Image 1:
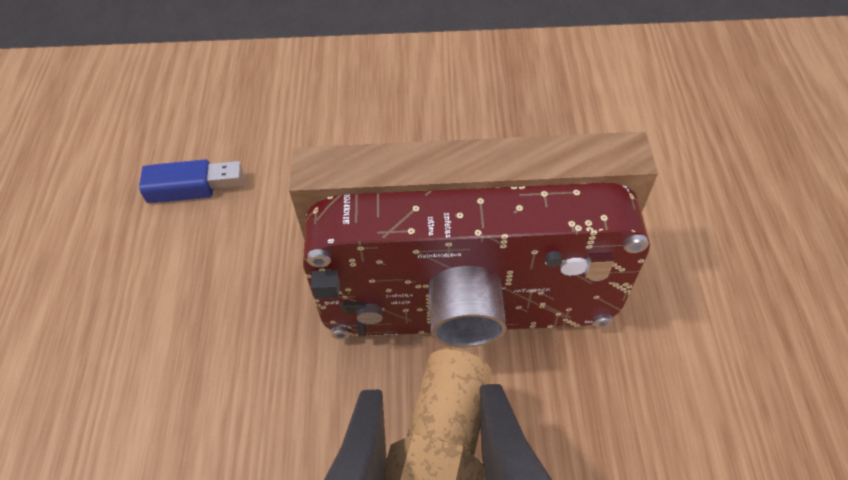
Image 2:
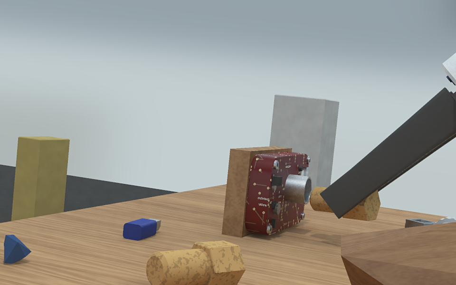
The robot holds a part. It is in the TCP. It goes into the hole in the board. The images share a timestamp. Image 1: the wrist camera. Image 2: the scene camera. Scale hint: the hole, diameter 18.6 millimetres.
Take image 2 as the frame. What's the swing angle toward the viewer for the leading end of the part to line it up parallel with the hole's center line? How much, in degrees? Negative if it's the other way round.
+17
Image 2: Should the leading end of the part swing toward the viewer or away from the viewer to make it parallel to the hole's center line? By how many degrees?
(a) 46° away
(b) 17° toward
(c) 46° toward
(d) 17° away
b
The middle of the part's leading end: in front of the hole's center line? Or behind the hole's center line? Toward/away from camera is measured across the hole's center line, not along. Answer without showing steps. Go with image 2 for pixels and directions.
In front
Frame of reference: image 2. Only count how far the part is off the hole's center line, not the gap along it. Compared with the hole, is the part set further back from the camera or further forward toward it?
Further forward
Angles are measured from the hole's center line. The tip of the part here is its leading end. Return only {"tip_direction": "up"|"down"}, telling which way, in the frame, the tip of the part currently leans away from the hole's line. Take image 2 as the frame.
{"tip_direction": "down"}
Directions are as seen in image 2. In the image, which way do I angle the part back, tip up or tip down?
Tip up
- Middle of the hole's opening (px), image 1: (468, 331)
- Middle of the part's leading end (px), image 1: (461, 360)
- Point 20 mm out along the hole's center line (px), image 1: (474, 400)
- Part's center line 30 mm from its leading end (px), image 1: (436, 464)
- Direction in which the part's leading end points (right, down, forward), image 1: [0.25, -0.77, 0.58]
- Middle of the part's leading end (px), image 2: (314, 198)
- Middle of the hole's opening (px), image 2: (307, 190)
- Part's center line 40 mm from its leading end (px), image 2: (363, 203)
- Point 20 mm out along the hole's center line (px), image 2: (333, 194)
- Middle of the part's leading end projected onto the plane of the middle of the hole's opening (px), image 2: (306, 197)
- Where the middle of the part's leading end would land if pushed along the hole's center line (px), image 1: (459, 339)
